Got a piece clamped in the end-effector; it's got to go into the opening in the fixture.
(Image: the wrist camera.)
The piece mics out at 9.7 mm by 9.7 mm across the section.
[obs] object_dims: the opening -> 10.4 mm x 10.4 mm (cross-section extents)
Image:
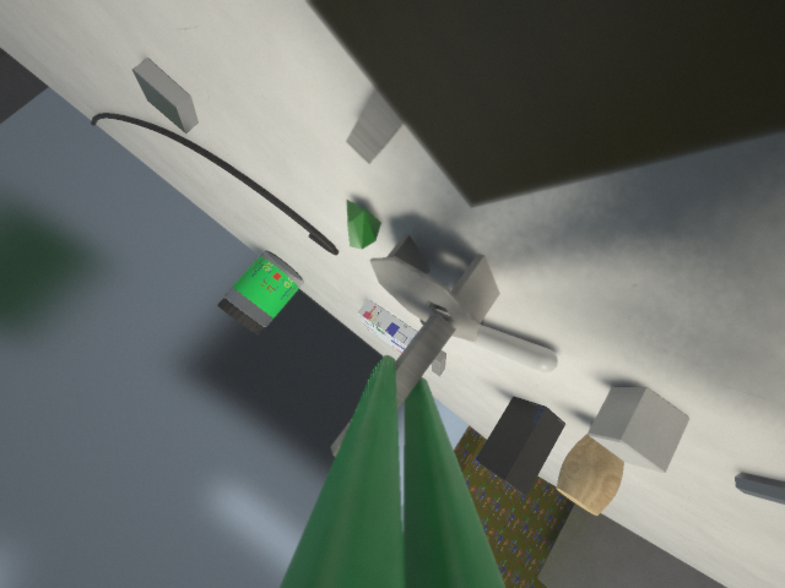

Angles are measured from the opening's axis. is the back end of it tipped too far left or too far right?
left

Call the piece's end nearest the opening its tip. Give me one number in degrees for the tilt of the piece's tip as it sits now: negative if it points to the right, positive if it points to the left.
-2°

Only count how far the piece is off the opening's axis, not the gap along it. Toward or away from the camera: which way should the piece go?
Toward the camera

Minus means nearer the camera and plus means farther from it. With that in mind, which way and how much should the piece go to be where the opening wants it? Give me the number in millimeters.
-5 mm

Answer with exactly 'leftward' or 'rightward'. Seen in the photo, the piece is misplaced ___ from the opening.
rightward

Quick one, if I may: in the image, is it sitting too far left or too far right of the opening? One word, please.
right

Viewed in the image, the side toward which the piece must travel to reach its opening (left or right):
Left
